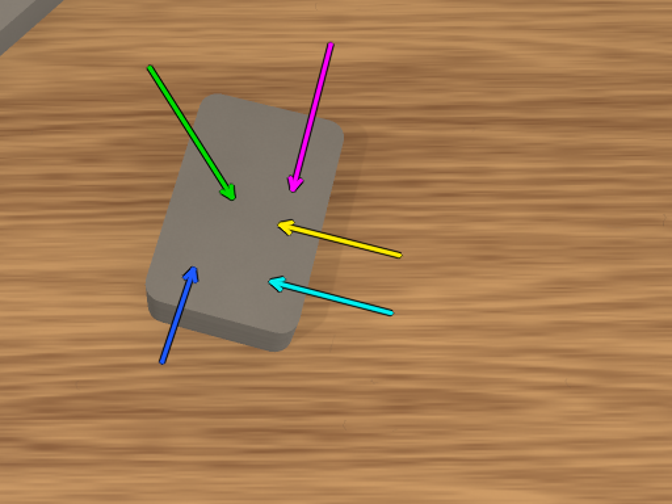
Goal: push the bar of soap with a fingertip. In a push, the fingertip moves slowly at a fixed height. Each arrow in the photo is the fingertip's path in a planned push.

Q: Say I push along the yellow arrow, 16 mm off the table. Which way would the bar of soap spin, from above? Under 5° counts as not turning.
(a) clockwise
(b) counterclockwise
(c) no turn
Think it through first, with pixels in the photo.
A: The push goes from [399, 255] to [280, 224].
In the photo, it goes mostly left.
The center of mass is at [245, 220]. Projected to the push's height, it's at [246, 215].
The push's line passes through the center of mass.
Pushing left, through the center of mass, slides it with almost no turn.
Answer: c
